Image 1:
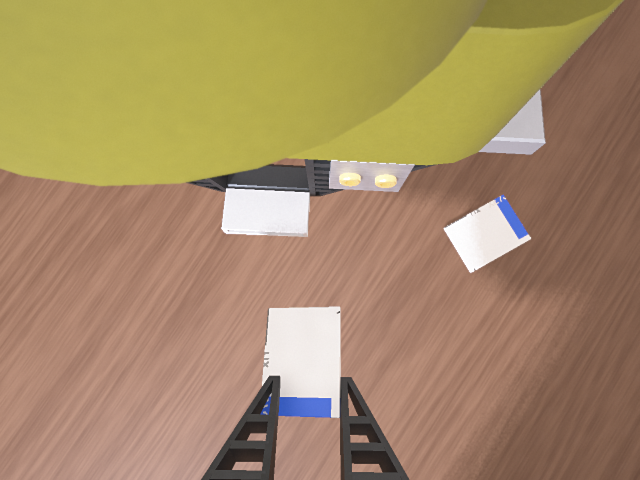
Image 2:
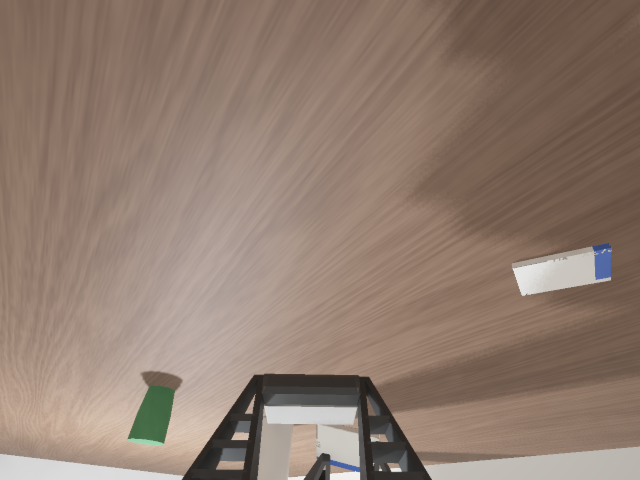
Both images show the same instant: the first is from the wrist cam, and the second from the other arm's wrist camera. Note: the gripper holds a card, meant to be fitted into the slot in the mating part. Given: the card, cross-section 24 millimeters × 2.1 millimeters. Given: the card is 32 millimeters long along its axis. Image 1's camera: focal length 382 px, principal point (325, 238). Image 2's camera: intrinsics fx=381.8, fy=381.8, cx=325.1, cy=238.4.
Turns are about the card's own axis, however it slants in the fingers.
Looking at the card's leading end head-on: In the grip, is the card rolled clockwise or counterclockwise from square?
clockwise
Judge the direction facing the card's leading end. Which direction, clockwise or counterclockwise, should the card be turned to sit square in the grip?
counterclockwise
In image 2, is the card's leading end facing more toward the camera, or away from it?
toward
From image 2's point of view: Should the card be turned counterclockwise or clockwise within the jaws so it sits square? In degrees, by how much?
counterclockwise, 13.6 degrees
